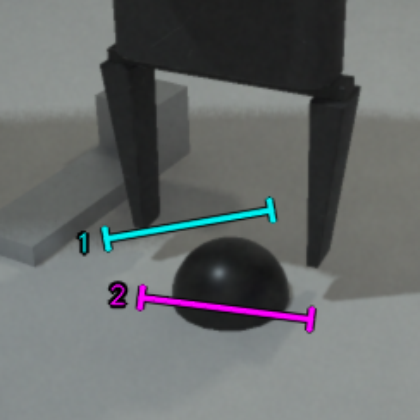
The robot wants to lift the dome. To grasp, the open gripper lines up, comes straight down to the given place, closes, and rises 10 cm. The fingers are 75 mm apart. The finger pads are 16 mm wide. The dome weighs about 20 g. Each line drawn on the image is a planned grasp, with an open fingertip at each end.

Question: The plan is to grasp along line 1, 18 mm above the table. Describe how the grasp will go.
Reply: The fingers miss it, and close on air.
